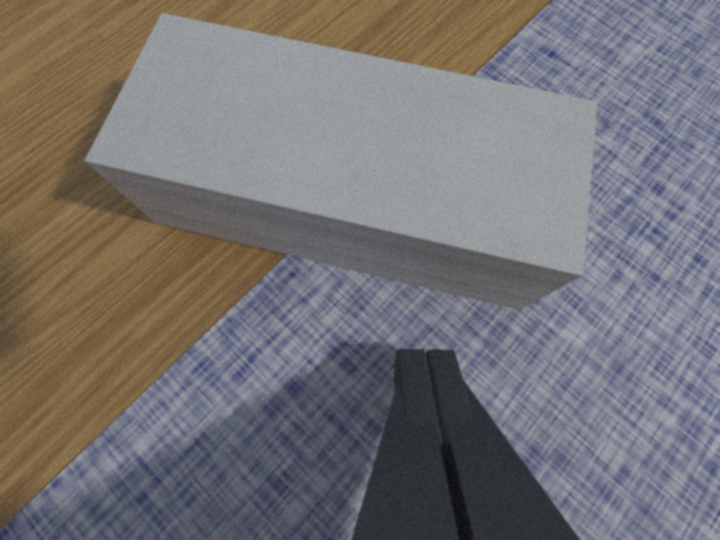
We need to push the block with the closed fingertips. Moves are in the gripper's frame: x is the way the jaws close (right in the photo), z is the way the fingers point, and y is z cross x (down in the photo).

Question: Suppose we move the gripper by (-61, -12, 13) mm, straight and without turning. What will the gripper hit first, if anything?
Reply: Nothing

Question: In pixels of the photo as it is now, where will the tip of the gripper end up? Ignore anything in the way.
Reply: (214, 300)
